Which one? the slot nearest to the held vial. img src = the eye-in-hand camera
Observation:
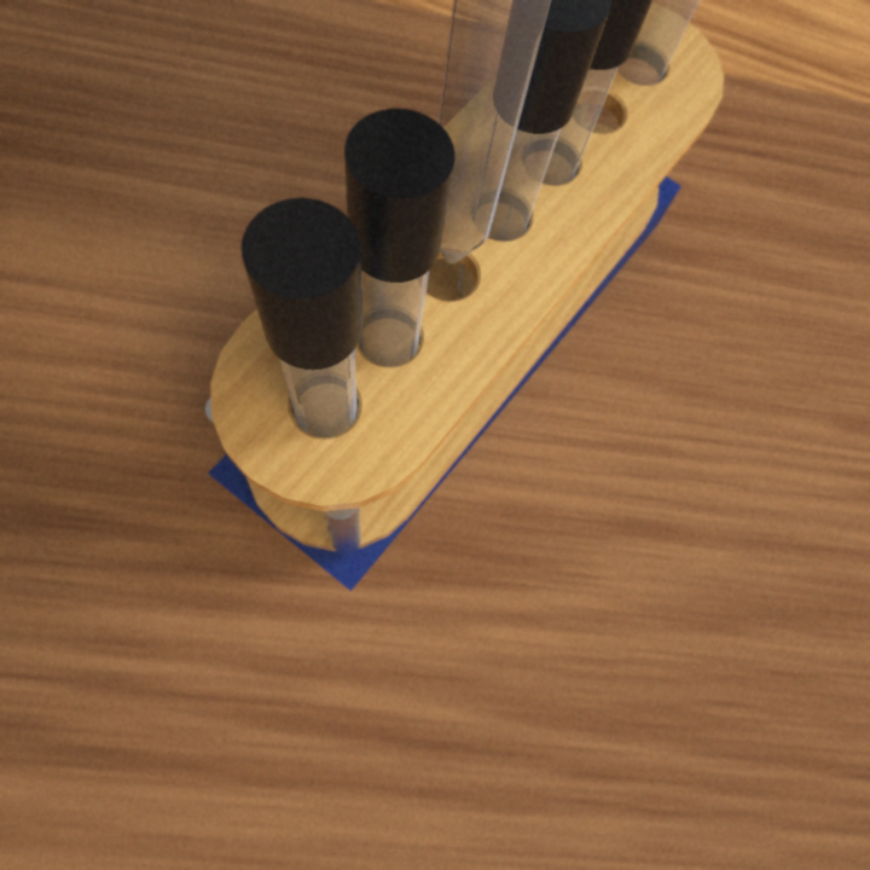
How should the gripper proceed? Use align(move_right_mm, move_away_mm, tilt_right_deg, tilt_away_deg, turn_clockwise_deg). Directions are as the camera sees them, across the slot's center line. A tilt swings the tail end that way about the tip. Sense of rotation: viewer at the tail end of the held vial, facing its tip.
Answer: align(-0.2, -0.2, 0, 0, 0)
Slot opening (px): [447, 272]
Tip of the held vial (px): [451, 257]
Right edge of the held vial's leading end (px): [459, 258]
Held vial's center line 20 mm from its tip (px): [470, 159]
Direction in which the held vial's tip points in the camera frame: [-0.09, 0.33, 0.94]
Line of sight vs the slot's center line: 33 deg
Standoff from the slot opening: 4 mm
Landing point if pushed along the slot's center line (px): [448, 271]
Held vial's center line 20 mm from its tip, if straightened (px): [470, 159]
